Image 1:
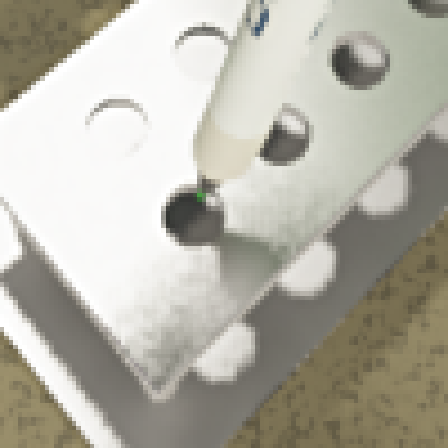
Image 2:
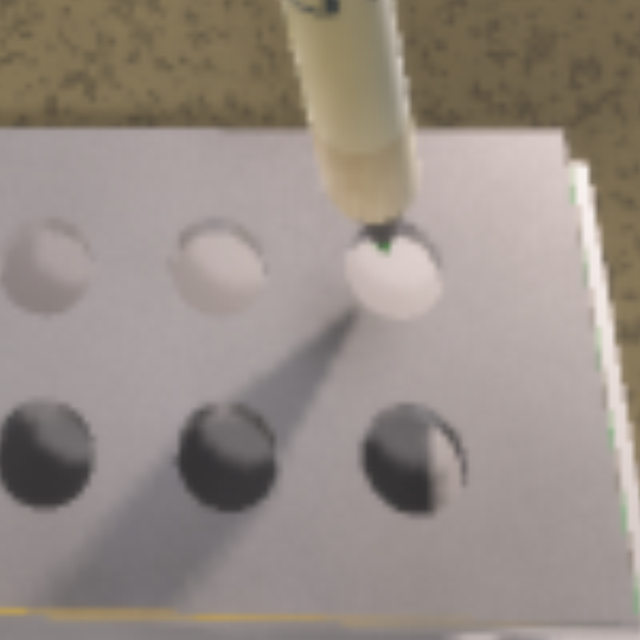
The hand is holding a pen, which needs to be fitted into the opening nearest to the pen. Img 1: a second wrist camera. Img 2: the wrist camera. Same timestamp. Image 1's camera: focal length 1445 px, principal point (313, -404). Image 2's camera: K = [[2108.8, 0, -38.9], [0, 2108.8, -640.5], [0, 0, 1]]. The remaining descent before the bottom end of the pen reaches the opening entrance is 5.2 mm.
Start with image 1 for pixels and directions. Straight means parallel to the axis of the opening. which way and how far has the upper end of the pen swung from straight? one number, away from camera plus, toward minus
+3.1°
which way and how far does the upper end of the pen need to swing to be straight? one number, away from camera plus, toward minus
-3.1°
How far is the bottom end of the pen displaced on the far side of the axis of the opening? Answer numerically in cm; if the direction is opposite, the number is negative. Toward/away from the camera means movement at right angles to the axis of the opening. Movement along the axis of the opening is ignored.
0.1
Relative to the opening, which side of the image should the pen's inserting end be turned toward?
Right
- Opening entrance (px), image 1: (193, 214)
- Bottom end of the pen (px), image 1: (201, 196)
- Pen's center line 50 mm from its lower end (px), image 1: (275, 33)
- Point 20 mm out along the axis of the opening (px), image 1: (197, 164)
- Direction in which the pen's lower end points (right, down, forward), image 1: [-0.23, 0.68, 0.70]
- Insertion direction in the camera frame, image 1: [-0.09, 0.66, 0.75]
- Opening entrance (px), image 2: (394, 268)
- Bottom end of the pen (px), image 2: (385, 249)
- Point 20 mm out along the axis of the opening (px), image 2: (409, 193)
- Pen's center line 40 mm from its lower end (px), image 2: (347, 52)
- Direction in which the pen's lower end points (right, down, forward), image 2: [0.22, 0.70, 0.68]
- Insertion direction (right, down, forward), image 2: [0.08, 0.67, 0.74]
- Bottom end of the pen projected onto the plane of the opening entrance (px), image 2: (381, 267)
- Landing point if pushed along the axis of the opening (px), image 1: (200, 208)
